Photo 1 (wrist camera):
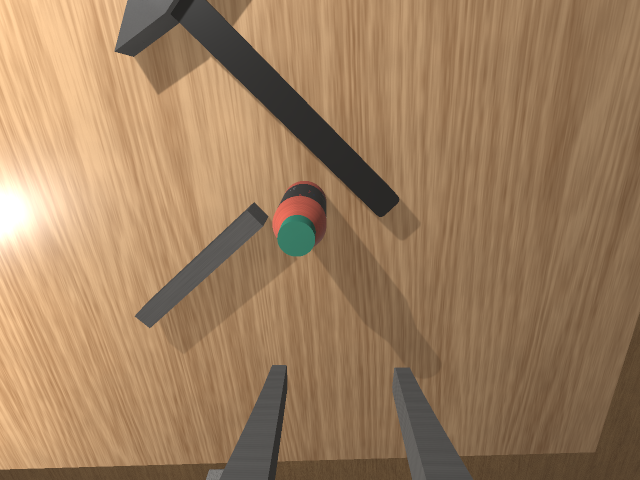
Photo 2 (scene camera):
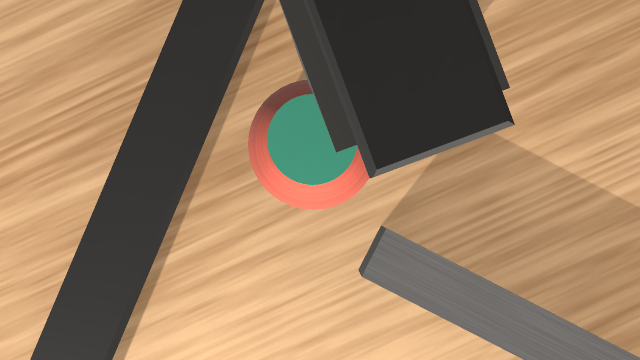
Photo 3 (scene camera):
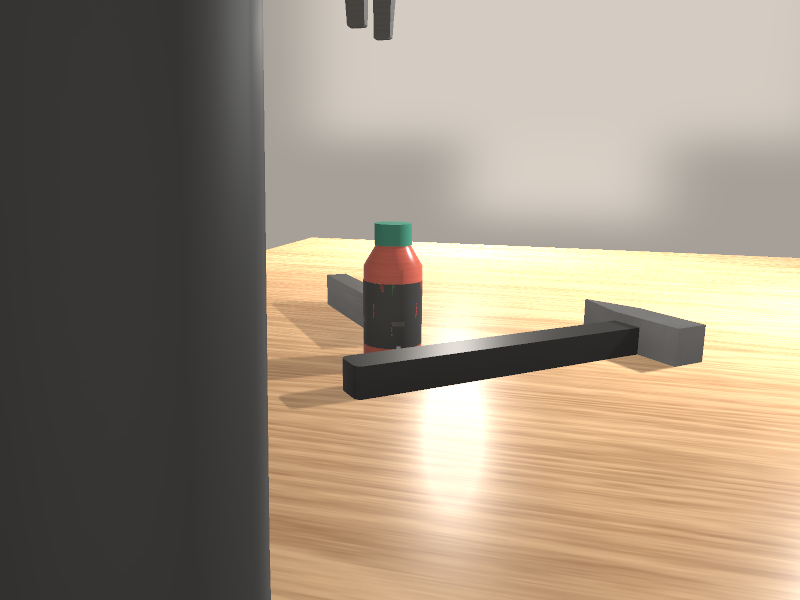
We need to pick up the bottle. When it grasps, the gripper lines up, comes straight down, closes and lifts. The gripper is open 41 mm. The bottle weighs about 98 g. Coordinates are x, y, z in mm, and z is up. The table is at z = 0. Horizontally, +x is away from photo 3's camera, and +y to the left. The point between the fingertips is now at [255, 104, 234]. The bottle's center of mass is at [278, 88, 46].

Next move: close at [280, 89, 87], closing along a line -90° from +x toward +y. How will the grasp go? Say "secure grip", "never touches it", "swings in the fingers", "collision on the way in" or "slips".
secure grip
